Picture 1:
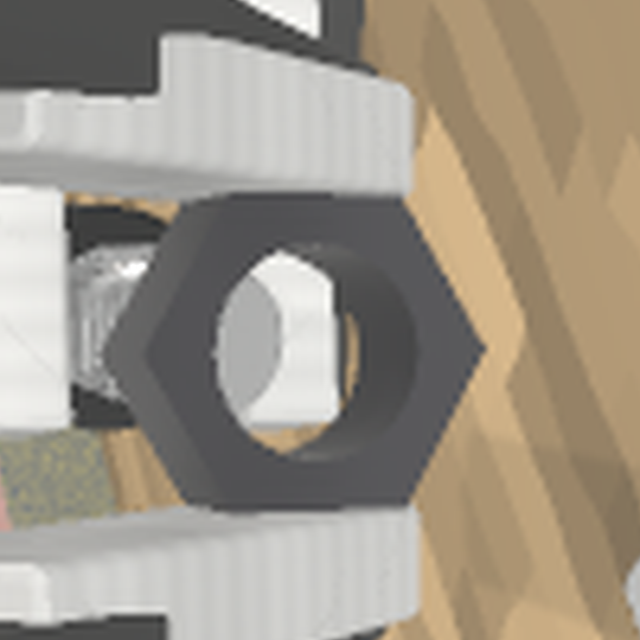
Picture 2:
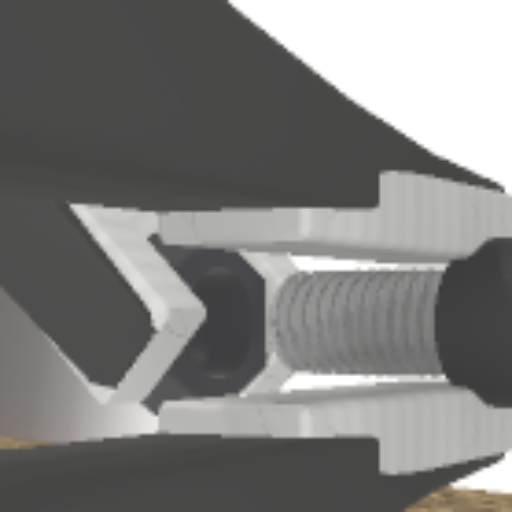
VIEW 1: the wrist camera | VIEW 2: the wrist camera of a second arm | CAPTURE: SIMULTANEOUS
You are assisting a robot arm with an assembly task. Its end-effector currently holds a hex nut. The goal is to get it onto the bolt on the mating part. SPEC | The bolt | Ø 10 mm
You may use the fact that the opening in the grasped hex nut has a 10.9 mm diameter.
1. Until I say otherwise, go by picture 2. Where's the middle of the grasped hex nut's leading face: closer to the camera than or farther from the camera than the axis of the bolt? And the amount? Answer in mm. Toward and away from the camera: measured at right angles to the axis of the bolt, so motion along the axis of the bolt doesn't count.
0 mm

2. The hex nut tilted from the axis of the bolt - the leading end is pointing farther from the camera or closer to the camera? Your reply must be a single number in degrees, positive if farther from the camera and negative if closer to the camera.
4

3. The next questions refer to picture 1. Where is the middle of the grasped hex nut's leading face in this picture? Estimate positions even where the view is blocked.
[263, 352]

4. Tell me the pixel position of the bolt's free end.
[206, 340]

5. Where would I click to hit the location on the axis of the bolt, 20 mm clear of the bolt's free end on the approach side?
[326, 367]

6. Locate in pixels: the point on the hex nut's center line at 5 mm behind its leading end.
[294, 352]

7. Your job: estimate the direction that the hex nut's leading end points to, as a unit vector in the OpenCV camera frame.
[-0.32, 0.01, 0.95]

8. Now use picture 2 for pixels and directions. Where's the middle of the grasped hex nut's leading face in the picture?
[220, 323]

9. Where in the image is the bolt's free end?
[299, 322]

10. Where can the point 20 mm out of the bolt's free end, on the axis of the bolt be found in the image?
[147, 322]

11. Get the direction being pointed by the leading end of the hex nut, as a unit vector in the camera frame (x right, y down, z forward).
[0.88, 0.00, -0.47]

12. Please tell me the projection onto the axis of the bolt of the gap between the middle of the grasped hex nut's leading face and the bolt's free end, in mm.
10 mm

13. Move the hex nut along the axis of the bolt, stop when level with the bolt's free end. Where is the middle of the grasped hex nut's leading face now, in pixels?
[299, 323]

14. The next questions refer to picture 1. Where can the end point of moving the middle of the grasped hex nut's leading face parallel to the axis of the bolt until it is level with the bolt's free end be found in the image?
[207, 340]
